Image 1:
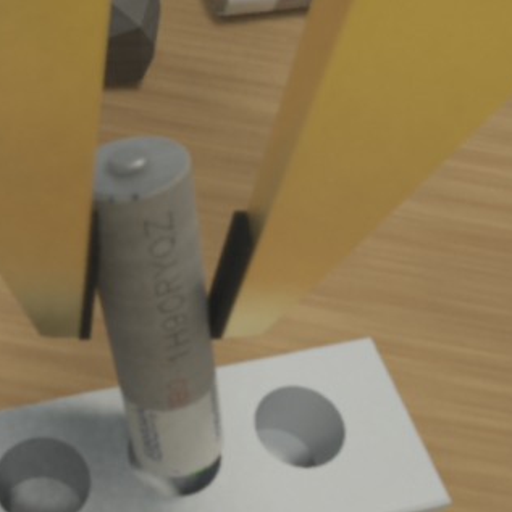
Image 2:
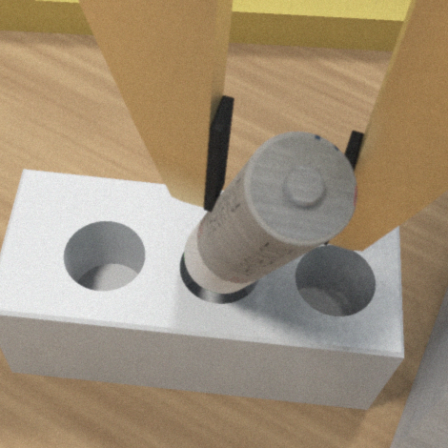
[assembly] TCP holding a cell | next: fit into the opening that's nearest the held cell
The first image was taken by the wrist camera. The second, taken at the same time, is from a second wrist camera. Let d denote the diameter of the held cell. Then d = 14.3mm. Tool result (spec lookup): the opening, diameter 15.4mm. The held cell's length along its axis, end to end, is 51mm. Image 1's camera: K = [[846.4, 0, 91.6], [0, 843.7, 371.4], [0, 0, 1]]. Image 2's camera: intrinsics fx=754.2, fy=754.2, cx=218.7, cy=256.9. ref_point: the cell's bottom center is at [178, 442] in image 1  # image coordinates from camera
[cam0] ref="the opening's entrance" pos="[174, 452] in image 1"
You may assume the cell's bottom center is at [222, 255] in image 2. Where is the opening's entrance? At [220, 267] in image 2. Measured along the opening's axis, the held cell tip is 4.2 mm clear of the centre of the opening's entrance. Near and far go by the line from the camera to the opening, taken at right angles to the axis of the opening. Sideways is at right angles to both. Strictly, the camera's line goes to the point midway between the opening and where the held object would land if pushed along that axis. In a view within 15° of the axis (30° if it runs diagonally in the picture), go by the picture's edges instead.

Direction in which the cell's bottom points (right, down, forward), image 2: [-0.19, 0.16, 0.97]
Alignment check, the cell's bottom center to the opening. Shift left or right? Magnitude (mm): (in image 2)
0.0 mm
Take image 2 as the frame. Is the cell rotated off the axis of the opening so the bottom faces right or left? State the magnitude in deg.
10° left
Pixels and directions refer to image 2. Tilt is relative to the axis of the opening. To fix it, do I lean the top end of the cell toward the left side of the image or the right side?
Left side
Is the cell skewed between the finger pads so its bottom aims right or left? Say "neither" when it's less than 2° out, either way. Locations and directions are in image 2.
Left
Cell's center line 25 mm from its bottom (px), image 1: [157, 323]
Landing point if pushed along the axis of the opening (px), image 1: [174, 453]
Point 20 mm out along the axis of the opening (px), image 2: [227, 208]
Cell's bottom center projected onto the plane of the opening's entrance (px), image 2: [220, 266]
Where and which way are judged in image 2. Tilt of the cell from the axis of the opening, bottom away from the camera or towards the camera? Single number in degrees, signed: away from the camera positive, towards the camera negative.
19
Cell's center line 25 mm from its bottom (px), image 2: [253, 228]
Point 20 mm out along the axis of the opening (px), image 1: [195, 394]
